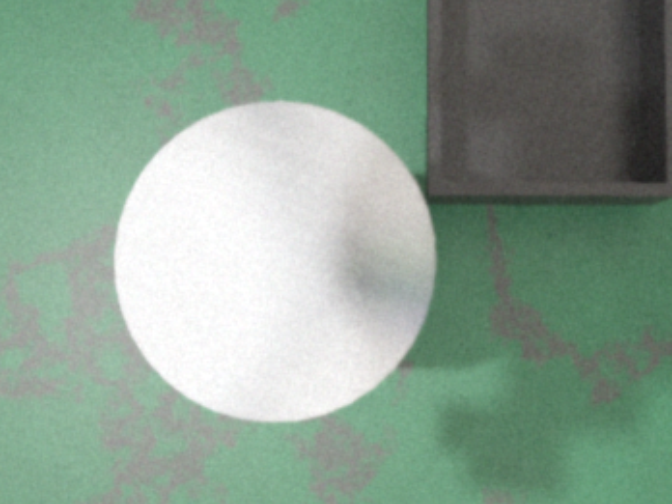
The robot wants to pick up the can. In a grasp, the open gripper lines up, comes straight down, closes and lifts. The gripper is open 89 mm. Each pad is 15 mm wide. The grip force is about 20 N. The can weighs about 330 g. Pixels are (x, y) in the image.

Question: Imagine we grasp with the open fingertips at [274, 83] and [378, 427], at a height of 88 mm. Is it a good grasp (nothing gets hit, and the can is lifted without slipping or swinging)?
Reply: Yes.
